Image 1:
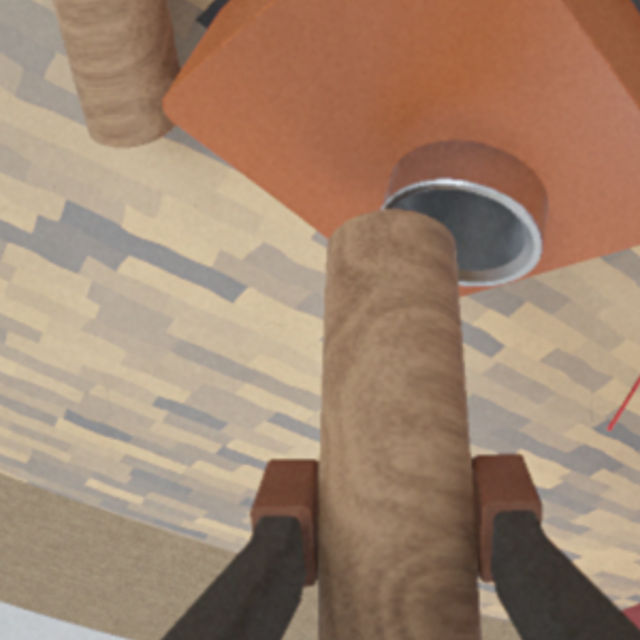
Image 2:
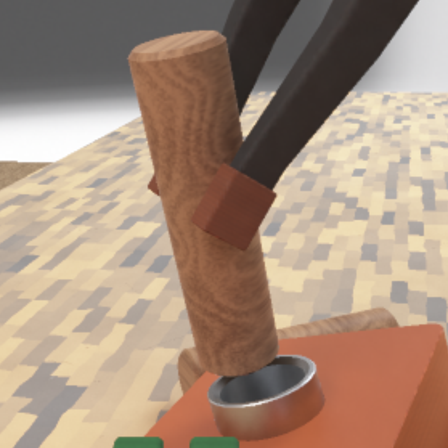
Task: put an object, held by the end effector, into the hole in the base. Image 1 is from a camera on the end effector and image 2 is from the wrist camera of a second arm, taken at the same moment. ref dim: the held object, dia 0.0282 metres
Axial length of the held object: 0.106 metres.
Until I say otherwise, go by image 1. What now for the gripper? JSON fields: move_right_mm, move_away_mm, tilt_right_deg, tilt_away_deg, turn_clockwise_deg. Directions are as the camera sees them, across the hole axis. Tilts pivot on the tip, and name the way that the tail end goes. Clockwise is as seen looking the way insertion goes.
{"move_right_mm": 14.3, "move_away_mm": -2.0, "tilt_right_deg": -13, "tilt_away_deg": 2, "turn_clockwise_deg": 0}
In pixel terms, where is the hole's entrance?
(459, 239)
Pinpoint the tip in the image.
(391, 245)
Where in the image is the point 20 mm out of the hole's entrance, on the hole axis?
(443, 314)
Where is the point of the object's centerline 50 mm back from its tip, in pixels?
(395, 462)
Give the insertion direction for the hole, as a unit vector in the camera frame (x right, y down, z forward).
[0.20, -0.87, 0.44]
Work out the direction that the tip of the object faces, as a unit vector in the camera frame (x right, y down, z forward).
[-0.03, -0.89, 0.46]
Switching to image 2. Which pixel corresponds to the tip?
(239, 356)
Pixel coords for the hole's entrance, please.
(260, 378)
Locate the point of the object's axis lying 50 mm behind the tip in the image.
(212, 224)
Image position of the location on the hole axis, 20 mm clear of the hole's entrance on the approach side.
(243, 323)
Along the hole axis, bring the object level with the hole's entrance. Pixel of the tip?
(243, 368)
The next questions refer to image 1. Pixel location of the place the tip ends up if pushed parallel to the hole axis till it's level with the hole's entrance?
(395, 228)
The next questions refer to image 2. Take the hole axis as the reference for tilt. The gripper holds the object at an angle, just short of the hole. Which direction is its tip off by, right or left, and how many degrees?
Left, 4.7 degrees
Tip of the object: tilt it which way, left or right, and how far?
4.7° to the right
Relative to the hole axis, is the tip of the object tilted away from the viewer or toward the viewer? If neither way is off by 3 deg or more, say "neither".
away
